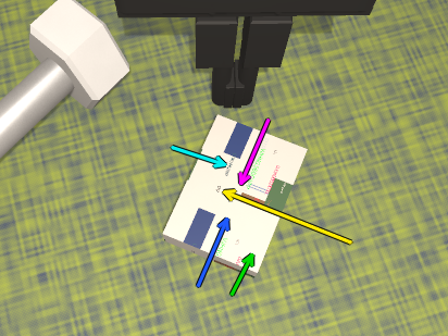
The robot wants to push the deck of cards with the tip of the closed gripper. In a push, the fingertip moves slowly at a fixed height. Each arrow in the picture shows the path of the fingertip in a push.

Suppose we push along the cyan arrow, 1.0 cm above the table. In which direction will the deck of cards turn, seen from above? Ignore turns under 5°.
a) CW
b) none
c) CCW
a
